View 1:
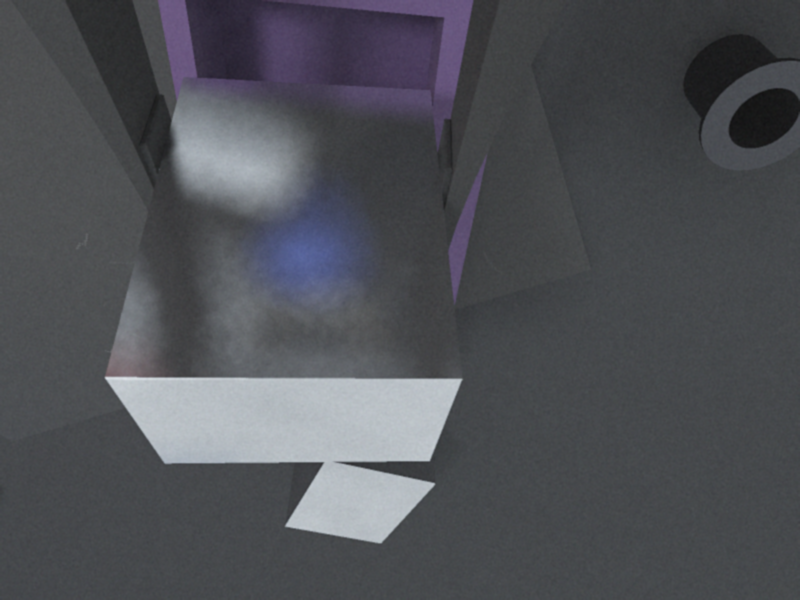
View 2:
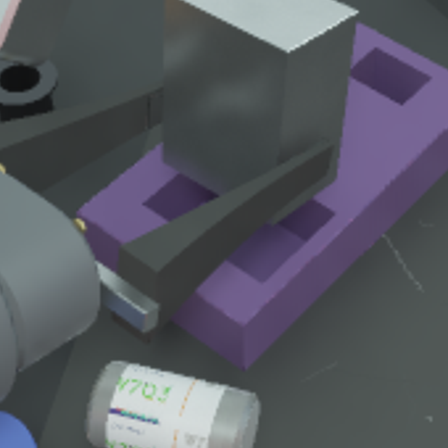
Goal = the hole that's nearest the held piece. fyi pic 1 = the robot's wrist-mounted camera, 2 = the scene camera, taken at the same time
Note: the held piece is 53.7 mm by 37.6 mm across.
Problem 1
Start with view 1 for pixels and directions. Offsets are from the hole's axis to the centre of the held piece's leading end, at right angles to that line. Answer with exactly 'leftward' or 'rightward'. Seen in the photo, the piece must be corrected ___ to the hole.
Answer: leftward
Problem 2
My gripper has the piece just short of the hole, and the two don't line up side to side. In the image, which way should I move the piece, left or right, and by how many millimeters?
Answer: Left, 1.7 mm
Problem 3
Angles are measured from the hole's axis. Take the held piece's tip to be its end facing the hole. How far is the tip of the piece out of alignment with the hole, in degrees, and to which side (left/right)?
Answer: 5.9 degrees, left
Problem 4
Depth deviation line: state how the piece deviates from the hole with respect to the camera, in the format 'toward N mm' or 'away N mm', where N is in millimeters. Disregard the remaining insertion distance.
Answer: away 6.3 mm
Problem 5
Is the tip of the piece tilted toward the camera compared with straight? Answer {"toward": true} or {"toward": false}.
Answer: {"toward": true}
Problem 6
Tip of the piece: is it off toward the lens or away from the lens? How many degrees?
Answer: Toward the lens, 9.9°
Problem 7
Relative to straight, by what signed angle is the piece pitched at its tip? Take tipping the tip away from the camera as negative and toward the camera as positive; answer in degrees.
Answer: +9.9°
